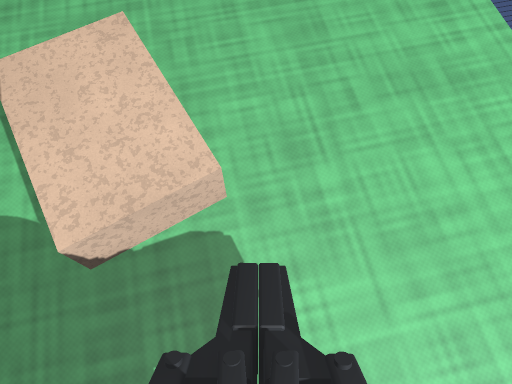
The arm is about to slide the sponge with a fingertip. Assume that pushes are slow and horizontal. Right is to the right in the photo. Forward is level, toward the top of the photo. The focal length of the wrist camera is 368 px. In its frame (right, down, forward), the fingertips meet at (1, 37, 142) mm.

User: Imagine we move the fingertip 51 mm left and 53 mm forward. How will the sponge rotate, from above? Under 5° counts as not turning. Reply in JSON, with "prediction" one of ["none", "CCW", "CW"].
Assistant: {"prediction": "none"}
